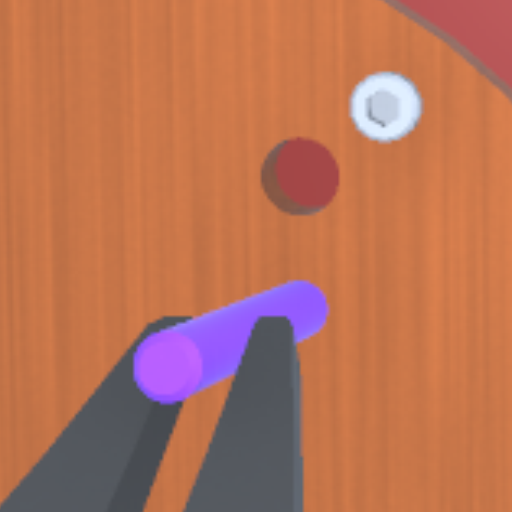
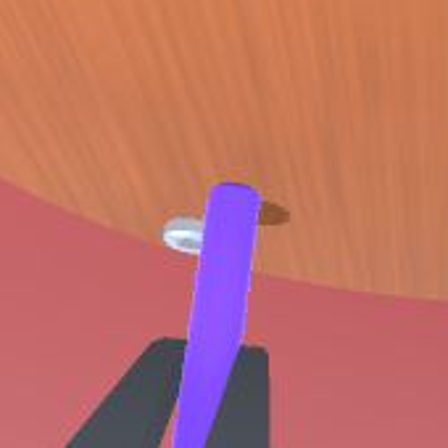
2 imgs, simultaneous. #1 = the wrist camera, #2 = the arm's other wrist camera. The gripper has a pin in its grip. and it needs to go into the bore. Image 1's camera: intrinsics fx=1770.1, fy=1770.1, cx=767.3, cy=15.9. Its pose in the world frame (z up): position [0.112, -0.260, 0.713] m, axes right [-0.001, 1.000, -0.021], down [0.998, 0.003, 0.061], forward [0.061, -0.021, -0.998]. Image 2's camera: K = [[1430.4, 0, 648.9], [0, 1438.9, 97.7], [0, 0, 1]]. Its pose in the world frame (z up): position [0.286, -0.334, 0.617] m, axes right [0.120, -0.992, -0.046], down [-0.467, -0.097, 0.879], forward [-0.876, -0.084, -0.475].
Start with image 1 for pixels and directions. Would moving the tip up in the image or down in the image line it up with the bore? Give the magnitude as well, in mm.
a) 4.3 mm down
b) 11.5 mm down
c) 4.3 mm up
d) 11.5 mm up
d

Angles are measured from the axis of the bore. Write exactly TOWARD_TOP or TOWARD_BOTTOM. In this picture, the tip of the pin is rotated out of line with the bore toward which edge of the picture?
TOWARD_BOTTOM

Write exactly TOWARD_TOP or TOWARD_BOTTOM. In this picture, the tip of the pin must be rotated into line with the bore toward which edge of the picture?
TOWARD_TOP

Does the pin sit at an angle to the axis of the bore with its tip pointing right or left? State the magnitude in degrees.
2.4 deg right

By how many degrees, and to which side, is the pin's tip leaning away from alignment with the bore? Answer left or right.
2.4 degrees, right
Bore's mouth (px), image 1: (300, 176)
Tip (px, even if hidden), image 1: (301, 308)
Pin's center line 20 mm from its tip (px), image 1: (218, 345)
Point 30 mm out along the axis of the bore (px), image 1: (184, 238)
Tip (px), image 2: (235, 188)
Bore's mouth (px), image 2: (258, 212)
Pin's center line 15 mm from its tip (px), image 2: (215, 332)
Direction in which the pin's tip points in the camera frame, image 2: [0.01, -0.92, 0.40]
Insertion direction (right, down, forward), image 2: [0.05, -0.88, 0.48]
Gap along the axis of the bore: 2.3 mm
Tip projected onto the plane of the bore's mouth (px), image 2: (239, 167)
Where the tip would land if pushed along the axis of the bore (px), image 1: (308, 302)
